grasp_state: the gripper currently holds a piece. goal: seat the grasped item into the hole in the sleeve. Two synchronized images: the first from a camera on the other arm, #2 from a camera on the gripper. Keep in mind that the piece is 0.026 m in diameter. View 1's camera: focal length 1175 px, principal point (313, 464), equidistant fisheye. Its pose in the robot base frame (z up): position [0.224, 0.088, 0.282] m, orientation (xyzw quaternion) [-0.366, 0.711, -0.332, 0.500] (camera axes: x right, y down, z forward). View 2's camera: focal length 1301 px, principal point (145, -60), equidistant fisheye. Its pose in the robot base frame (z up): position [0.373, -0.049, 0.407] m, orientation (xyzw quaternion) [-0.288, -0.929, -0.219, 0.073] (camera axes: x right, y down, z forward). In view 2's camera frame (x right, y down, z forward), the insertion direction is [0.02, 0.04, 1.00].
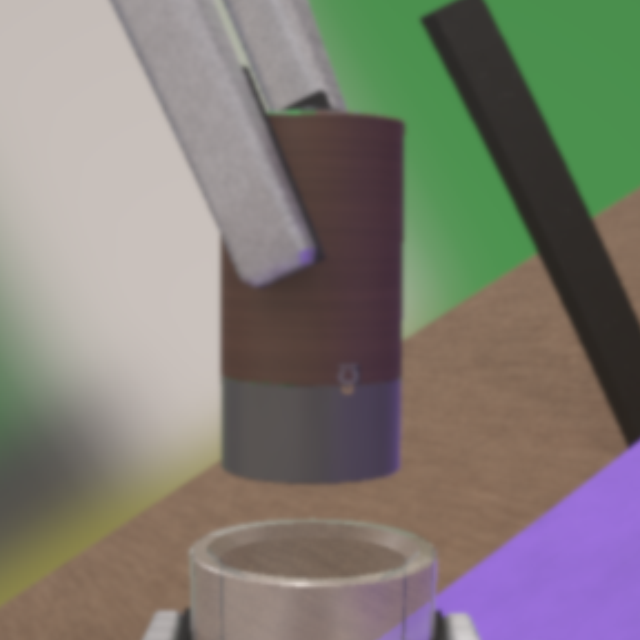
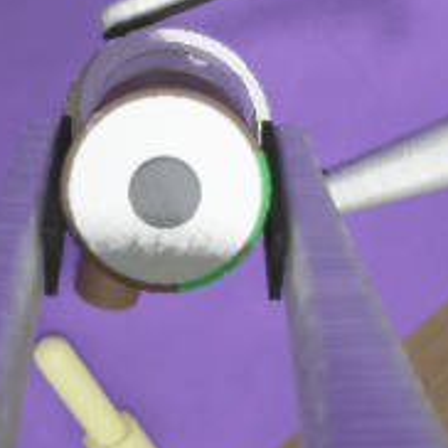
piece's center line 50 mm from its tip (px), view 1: (313, 119)
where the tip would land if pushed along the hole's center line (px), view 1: (309, 547)
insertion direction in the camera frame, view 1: [-0.01, 0.98, 0.19]
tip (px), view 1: (310, 467)
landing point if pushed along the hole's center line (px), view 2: (166, 137)
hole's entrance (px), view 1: (313, 548)
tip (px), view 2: (166, 145)
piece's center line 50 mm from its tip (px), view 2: (165, 191)
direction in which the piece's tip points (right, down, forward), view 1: [-0.01, 0.98, 0.19]
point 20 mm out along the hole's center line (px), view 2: (166, 147)
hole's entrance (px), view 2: (166, 133)
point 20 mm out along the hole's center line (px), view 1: (314, 413)
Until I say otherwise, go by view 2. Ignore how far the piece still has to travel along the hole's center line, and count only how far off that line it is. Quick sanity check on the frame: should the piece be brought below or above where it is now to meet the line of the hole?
Above
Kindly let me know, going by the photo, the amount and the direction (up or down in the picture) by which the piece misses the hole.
Down, 0.6 mm
